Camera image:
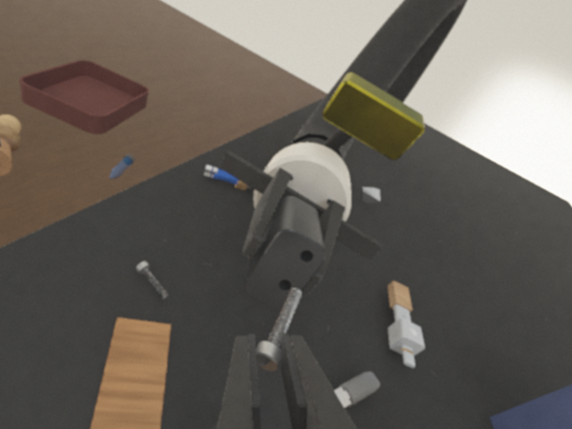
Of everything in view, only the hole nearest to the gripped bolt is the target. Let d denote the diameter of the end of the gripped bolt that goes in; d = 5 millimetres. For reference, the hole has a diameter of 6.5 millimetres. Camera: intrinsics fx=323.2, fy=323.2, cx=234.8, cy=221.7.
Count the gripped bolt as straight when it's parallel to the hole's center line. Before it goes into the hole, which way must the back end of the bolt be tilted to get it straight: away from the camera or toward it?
The back end must be tilted 13° toward the camera.

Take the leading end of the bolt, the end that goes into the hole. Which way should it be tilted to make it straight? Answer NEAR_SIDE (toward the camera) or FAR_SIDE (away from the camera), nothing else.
FAR_SIDE

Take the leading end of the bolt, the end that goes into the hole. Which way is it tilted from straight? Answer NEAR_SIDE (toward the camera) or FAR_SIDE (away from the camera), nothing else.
NEAR_SIDE

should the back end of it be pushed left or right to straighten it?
right

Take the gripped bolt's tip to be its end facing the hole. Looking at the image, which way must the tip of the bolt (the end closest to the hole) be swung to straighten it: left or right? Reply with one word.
left

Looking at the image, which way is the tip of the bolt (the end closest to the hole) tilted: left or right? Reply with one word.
right

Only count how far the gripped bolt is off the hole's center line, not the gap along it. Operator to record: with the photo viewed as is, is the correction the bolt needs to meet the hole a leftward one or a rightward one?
Rightward

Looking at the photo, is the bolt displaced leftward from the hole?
Yes

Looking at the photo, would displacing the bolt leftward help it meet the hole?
No

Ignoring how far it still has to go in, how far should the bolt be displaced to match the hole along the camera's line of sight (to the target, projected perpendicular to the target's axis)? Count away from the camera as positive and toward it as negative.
-2.0 mm

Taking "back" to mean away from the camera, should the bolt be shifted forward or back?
forward

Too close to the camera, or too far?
Too far.
